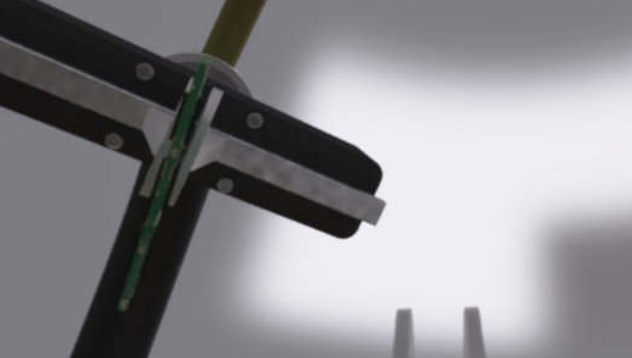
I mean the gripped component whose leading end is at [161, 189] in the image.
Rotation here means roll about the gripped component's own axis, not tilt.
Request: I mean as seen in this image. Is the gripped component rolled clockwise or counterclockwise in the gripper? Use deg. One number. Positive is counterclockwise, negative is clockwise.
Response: 5
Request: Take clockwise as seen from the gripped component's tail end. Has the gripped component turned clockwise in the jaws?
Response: Yes
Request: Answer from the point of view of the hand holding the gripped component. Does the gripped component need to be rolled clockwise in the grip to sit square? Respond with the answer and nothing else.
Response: No
